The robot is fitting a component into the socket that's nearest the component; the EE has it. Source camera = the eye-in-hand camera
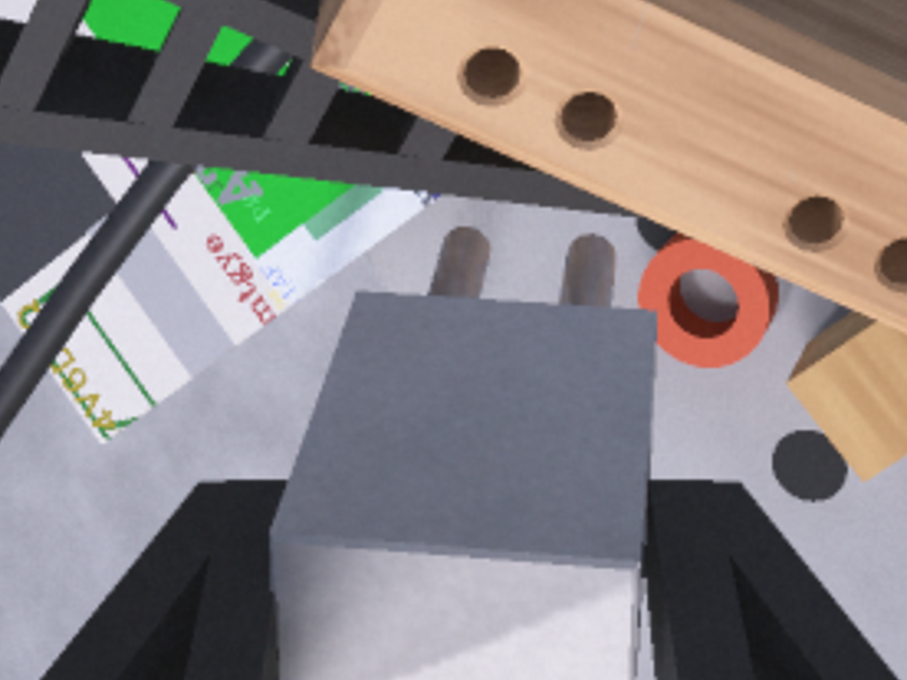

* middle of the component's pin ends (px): (528, 252)
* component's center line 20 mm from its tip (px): (493, 426)
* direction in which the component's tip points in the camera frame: [0.12, -0.34, 0.93]
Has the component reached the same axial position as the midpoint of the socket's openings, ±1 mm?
no
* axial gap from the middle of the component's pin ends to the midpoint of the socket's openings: 20.7 mm
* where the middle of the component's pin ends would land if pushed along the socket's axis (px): (521, 100)
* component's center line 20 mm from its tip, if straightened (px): (538, 448)
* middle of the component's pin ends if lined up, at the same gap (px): (551, 249)
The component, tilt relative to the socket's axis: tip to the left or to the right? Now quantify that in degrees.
7° right
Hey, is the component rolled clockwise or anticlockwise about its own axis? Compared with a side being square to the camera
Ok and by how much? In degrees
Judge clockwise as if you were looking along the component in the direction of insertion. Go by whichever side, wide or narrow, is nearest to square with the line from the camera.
9° anticlockwise
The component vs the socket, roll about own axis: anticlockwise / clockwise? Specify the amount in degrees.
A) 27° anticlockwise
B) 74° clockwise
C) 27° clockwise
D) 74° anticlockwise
A
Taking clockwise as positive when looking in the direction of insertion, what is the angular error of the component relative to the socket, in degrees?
-27°
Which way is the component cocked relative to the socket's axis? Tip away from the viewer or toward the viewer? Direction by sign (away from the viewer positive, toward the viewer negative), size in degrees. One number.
4
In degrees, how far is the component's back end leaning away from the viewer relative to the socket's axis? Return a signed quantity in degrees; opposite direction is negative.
-4
